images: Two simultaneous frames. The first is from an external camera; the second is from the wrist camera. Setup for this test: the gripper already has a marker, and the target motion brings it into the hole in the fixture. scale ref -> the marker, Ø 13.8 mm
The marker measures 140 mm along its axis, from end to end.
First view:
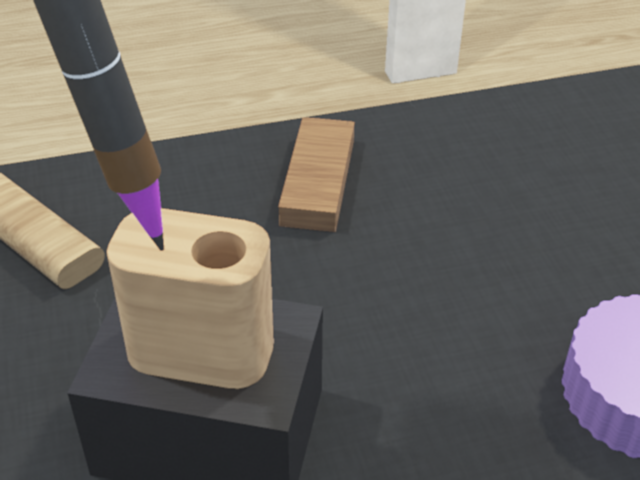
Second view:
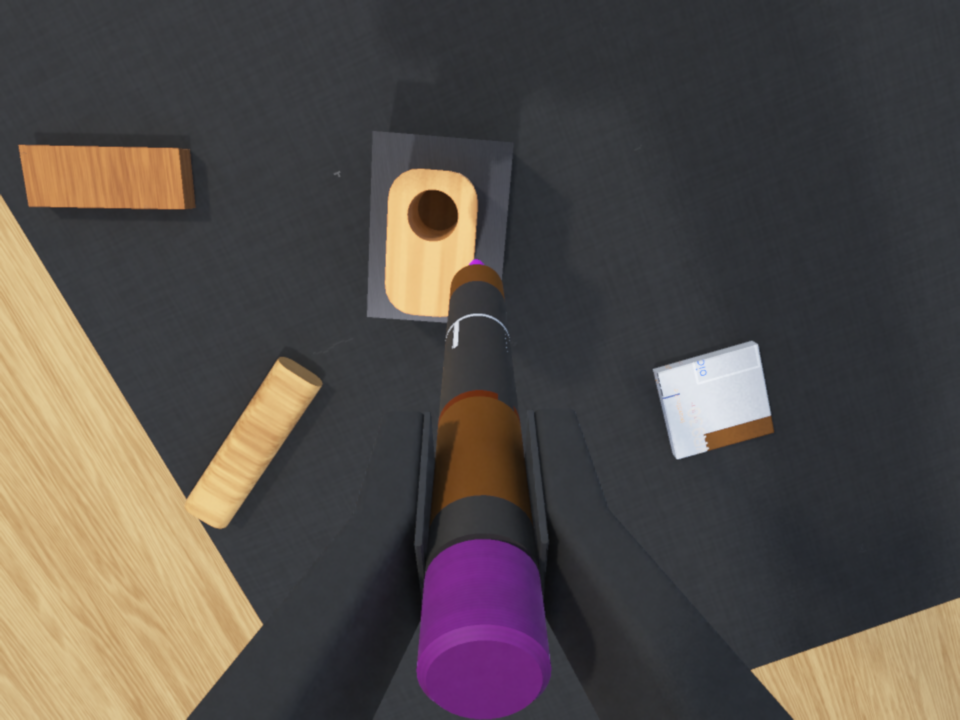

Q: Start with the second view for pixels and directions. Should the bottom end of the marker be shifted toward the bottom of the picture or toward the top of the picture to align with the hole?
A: Up
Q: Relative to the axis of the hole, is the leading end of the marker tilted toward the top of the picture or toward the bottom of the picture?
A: Up
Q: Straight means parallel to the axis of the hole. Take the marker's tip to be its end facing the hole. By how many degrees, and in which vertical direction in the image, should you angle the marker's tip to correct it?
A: 10° down
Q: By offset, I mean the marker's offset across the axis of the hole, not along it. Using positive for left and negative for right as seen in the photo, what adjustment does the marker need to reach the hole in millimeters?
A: +13.2 mm
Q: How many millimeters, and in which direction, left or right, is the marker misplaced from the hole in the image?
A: 13.2 mm, right
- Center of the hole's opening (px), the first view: (218, 249)
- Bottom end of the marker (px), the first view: (162, 249)
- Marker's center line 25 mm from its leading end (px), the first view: (134, 177)
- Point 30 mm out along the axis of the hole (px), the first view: (211, 167)
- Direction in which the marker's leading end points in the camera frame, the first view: [0.16, 0.74, 0.66]
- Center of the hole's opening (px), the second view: (432, 215)
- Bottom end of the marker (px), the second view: (476, 259)
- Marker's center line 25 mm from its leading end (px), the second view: (476, 288)
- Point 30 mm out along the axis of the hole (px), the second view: (426, 222)
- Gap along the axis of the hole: 11.1 mm
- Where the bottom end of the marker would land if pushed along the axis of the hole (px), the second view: (475, 255)
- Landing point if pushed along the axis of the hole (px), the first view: (166, 278)
